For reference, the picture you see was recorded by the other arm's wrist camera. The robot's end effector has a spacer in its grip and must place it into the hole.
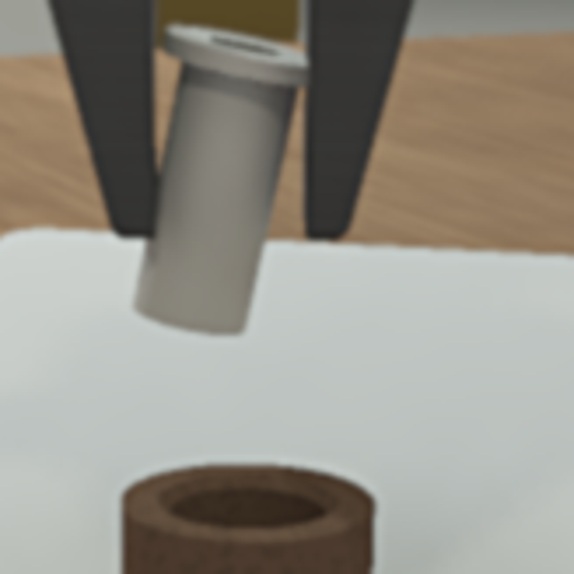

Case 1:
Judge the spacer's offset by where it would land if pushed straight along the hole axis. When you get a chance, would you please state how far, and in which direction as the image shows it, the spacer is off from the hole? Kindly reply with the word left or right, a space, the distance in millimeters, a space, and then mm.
left 5.8 mm

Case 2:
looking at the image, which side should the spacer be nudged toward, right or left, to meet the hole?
right

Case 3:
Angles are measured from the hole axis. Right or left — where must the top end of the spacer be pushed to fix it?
It must be pushed to the left.

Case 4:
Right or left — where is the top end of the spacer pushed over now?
It is pushed over to the right.

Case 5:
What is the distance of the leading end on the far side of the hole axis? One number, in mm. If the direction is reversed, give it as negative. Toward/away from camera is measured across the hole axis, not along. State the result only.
31.9

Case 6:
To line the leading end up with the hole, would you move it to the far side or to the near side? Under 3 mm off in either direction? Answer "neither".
Near side

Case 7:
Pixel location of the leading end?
(189, 318)

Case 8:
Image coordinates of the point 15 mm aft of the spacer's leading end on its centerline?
(219, 172)

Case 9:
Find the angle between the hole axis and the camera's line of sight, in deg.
72.1 degrees

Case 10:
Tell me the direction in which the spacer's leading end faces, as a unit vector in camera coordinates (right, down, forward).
[-0.21, 0.92, 0.32]

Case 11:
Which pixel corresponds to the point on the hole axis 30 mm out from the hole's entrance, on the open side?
(253, 164)

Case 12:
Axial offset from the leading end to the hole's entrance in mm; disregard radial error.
8.9 mm

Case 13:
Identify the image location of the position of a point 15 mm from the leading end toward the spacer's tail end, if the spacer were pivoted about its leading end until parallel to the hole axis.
(190, 169)

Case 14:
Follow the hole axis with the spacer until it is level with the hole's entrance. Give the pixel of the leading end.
(188, 403)
